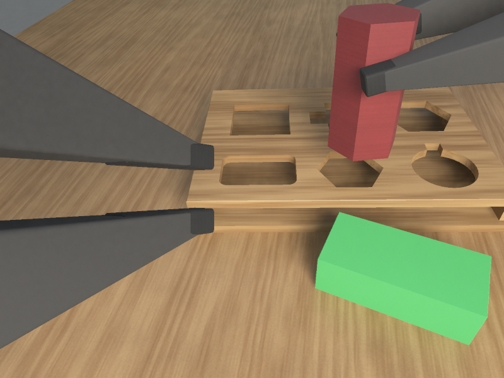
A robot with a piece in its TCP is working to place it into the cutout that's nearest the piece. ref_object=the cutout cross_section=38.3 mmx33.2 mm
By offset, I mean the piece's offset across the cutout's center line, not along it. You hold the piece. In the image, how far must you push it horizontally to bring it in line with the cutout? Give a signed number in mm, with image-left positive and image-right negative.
+3.9 mm
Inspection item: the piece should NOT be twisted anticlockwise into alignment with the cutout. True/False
True
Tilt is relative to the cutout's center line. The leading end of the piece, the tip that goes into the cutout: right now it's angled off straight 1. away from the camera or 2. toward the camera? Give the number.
2
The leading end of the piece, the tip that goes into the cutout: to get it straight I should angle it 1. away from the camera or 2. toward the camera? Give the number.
1
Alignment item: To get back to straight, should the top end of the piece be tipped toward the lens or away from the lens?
The top end should be tipped 4° toward the lens.
